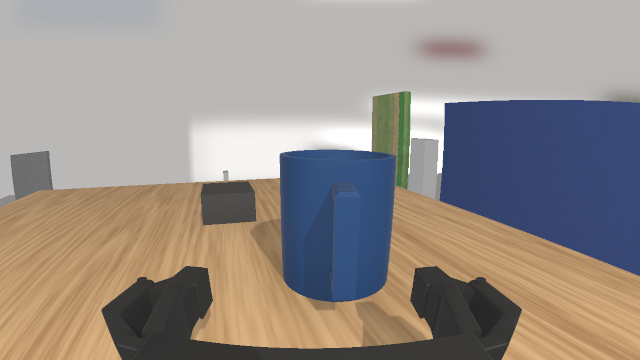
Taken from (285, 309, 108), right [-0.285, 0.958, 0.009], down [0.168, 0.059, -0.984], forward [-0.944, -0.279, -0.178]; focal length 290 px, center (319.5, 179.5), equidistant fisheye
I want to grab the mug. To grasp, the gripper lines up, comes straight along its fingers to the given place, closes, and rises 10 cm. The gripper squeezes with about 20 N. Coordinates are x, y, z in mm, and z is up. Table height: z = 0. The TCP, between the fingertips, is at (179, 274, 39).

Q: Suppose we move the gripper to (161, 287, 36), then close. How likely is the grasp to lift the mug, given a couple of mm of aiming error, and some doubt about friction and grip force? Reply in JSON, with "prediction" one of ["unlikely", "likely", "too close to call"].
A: {"prediction": "unlikely"}

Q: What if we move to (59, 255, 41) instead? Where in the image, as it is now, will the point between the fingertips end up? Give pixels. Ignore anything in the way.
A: (334, 209)

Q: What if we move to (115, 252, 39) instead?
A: (310, 235)
